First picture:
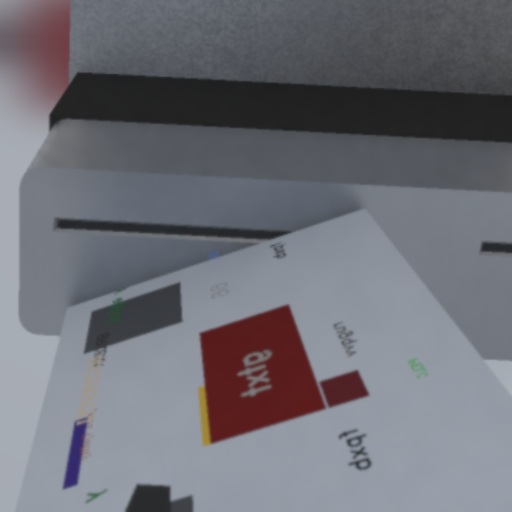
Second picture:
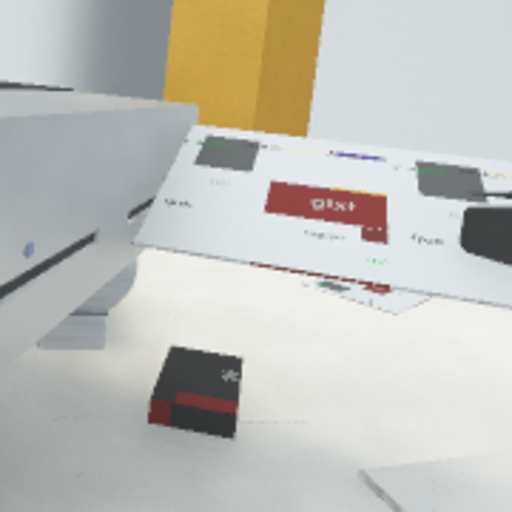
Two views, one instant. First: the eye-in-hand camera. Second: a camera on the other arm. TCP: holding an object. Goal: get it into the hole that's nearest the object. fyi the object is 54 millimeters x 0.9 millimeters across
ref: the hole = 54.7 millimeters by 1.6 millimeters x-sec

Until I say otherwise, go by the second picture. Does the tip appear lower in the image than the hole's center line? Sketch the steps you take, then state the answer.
Tip at (166, 176), hole at (162, 196)
Gap along the axis ≈ 0.4 mm
Pushed straight in, it lands at (165, 176)
Its miss has a component of 20.7 px toward the top of the picture
Scale that way ≈ 4.29 px/mm
Offset = 20.7 / 4.29 = 4.8 mm
=> no
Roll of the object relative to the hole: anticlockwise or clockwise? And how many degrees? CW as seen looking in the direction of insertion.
23° anticlockwise
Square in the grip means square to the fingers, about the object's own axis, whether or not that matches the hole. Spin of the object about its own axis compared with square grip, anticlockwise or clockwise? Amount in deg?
23° anticlockwise
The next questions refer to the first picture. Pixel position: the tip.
(213, 260)
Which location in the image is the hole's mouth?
(216, 233)
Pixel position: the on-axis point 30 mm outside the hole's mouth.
(232, 316)
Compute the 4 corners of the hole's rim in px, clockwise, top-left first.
(60, 220), (372, 237), (371, 246), (60, 229)
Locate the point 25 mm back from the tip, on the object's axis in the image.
(225, 332)
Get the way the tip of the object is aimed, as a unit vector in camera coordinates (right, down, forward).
[0.02, -0.26, 0.96]
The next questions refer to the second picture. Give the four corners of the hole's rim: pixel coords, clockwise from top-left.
(130, 212), (186, 179), (185, 185), (129, 220)
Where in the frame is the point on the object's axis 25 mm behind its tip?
(275, 191)
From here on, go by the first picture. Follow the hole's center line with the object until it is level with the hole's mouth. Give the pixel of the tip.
(213, 260)
